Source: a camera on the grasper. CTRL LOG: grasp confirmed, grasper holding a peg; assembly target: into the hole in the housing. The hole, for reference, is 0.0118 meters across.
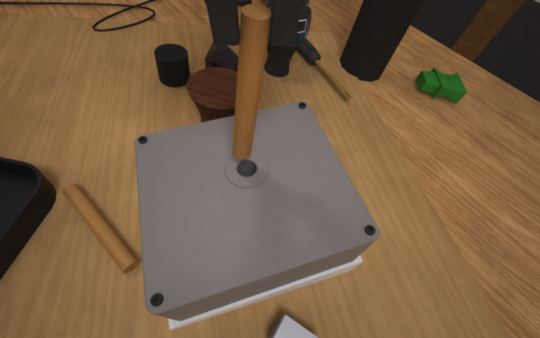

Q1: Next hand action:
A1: Swing the peg's tail end 7° left, pivoting on its tip. Shift the peg 2.1 mm right and 3.4 mm to the near side. Then guide it straight in.
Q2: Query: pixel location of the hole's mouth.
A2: [246, 167]
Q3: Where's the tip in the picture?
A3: [241, 152]
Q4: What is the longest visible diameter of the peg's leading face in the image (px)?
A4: 19
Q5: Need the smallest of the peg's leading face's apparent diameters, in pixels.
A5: 14
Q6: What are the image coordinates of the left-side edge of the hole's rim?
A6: [236, 168]
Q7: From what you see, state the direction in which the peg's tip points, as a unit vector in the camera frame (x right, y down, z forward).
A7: [-0.15, 0.57, 0.81]
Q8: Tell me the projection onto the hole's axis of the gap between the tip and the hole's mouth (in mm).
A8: 11.3
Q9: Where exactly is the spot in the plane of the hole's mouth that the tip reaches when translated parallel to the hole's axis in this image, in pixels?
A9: [242, 163]
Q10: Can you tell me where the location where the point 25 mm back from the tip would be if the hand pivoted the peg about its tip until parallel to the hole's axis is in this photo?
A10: [238, 121]
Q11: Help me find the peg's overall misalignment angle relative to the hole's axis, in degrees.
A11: 8
